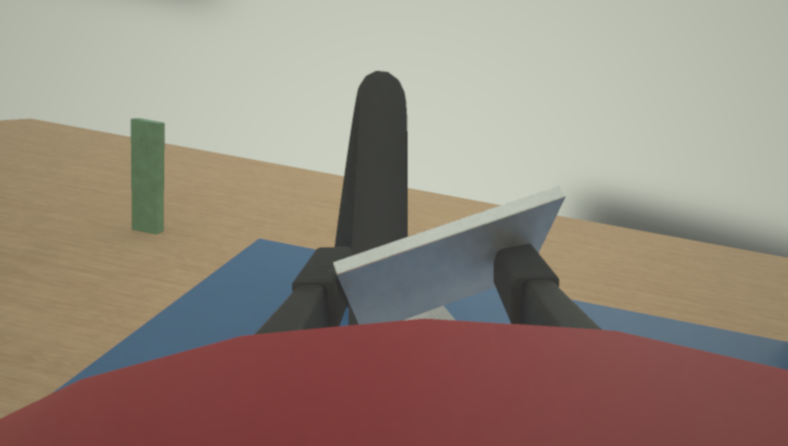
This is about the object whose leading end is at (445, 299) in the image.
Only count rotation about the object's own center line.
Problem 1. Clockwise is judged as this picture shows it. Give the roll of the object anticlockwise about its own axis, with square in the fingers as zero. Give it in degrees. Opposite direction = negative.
20
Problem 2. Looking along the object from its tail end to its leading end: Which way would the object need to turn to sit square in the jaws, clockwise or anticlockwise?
Clockwise
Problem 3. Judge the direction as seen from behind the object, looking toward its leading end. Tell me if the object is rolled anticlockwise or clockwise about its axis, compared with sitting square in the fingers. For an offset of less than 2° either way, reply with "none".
Anticlockwise
